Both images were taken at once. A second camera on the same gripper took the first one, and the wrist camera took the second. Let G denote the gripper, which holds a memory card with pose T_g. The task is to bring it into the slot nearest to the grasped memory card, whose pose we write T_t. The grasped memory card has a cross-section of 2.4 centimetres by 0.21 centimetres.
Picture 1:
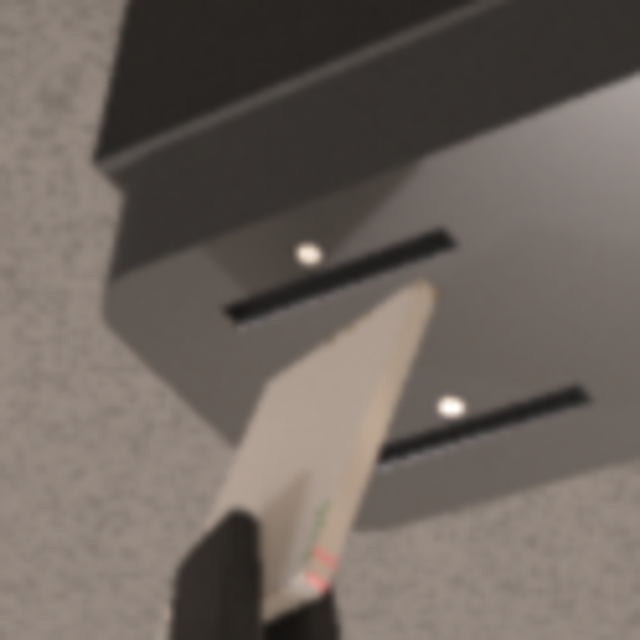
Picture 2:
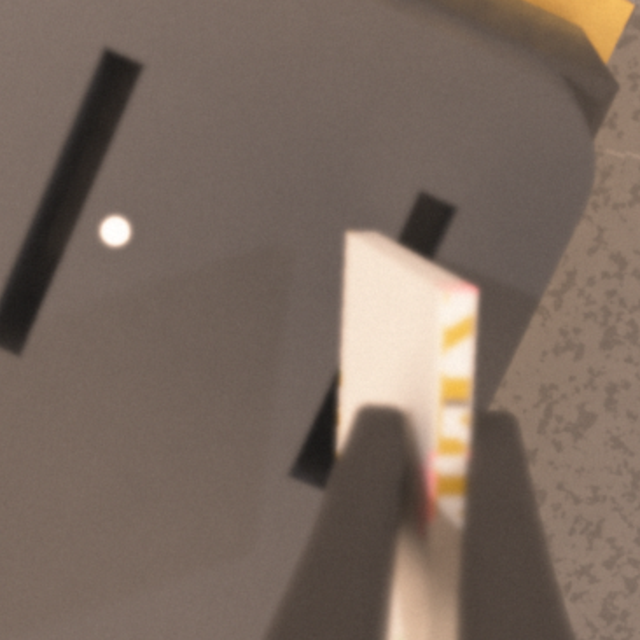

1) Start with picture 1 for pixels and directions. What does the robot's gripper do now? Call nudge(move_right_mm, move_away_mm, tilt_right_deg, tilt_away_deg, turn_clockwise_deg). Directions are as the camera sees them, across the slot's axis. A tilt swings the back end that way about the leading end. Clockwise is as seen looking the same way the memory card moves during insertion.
nudge(-1.7, 1.0, 14, 2, 21)
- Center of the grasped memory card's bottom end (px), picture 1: (349, 338)
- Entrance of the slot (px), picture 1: (335, 280)
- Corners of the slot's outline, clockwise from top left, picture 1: (218, 310), (442, 228), (459, 248), (237, 328)
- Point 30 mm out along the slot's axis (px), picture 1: (314, 557)
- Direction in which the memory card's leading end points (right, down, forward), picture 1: [0.35, -0.61, 0.71]
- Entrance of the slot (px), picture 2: (371, 345)
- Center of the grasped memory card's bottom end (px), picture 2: (353, 394)
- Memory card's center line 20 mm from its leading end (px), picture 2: (407, 453)
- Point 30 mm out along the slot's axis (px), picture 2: (346, 470)
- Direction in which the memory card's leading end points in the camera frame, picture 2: [-0.20, -0.11, 0.97]
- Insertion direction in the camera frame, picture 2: [0.03, -0.20, 0.98]
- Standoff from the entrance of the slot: 7.6 mm
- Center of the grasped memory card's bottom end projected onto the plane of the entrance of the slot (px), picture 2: (359, 366)
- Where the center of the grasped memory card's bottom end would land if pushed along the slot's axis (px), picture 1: (354, 274)
